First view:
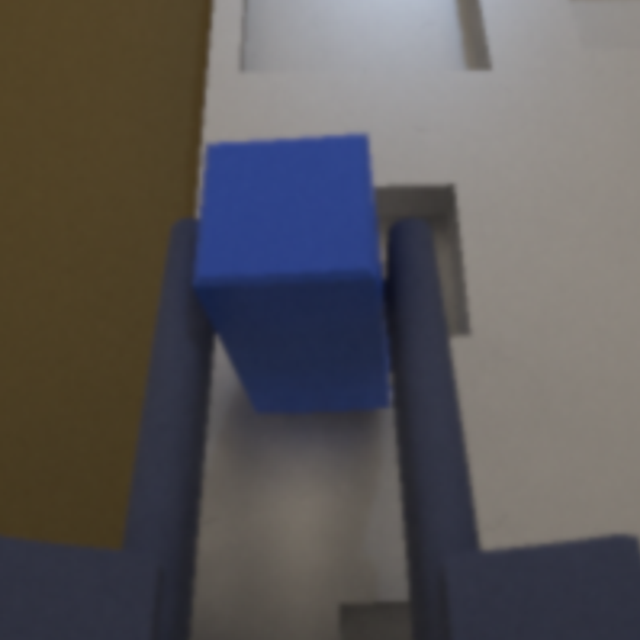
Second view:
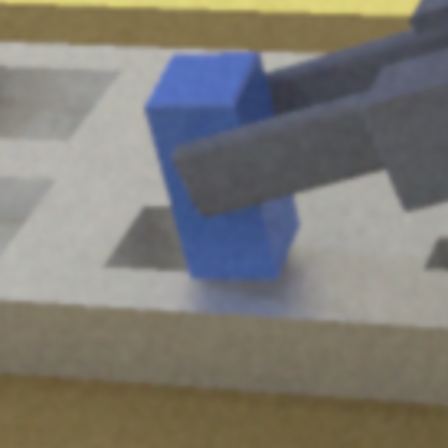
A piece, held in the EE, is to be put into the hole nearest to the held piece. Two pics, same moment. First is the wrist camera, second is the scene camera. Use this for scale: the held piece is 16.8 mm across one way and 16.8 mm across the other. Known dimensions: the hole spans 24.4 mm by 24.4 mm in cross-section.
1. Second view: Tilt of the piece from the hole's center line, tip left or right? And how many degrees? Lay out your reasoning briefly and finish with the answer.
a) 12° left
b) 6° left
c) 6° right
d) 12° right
Tip at (246, 254)
30 mm back along its center line: (211, 116)
If it were straight, that would be at (228, 106)
The difference has a component of 18.2 px left
At about 5.67 px/mm, that's 18.2 / 5.67 = 3.2 mm
Its back end leans asin(3.2 / 30) = 6° that way, so its tip points right
Answer: c

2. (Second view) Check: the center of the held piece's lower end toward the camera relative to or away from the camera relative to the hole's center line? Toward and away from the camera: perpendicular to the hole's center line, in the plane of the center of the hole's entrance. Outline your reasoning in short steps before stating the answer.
The second view: tip at (246, 254), hole at (184, 238)
The first view: tip at (323, 354), hole at (377, 259)
Let g be the gap along the axis, d the offset away from the second view's camera, and s the offset to the right in the second view
s ≈ 11.2 mm
In the second view it looks -4.3 mm out along the axis: 0.88 g + 0.48 d - 0.01 s = -4.3
In the first view it looks -4.7 mm across the axis (right is positive): 0.85 d + 0.53 s = -4.7
Solving: g = 2.1 mm, d = -12.5 mm
Answer: toward

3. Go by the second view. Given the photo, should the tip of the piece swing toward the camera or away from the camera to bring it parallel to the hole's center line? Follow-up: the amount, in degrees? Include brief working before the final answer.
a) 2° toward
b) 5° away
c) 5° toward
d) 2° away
Tip at (246, 254)
30 mm back along its center line: (211, 116)
If it were straight, that would be at (228, 106)
The difference has a component of 6.4 px toward the camera
At about 2.46 px/mm, that's 6.4 / 2.46 = 2.6 mm
Its back end leans asin(2.6 / 30) = 5° that way, so its tip points away from the camera
Answer: c

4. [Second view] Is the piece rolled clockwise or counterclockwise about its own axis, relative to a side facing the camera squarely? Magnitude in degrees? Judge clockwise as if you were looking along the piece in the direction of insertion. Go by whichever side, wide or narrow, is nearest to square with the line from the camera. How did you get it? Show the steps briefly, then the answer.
Across its tip, its midline runs from (207, 254) to (286, 254)
Square to the camera, that would run from (206, 264) to (287, 244)
So it's rolled about 24° clockwise
Answer: 24° clockwise

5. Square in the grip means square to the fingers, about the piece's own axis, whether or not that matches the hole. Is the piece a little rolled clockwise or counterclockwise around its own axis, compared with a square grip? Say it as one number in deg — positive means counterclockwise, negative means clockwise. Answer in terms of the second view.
0

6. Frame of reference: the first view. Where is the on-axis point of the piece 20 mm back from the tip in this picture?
(305, 287)

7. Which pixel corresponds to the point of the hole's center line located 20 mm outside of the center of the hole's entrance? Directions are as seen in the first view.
(388, 191)

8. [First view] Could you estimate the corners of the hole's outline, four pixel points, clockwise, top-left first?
(290, 186), (454, 183), (471, 336), (289, 340)

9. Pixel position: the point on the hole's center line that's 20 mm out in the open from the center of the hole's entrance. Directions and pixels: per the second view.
(171, 143)

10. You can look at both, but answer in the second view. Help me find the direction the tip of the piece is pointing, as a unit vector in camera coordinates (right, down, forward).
[0.16, 0.75, 0.64]

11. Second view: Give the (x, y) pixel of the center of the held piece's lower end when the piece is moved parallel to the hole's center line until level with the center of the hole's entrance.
(247, 263)

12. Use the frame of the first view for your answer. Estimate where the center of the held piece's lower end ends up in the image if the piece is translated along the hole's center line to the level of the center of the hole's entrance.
(323, 359)

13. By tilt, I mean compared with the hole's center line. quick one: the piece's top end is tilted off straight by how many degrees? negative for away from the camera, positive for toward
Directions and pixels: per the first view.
-3°

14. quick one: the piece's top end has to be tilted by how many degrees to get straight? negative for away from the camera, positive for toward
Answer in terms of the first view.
+3°
